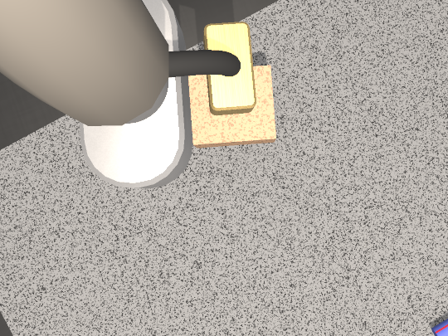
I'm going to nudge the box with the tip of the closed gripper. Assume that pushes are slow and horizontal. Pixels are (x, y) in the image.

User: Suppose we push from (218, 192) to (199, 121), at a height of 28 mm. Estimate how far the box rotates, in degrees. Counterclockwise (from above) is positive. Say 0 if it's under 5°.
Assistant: -27

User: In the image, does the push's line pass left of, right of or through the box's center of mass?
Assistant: Left of it

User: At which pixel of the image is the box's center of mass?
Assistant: (232, 108)

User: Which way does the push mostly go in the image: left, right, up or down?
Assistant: up
